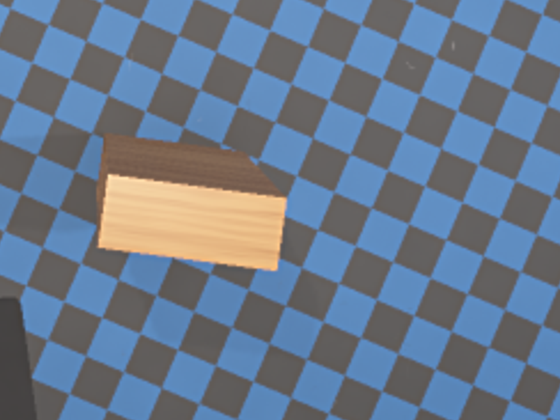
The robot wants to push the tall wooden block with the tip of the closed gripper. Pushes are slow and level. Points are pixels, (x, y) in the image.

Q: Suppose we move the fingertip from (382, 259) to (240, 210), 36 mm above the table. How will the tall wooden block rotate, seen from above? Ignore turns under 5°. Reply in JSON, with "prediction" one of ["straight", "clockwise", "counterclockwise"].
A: {"prediction": "straight"}
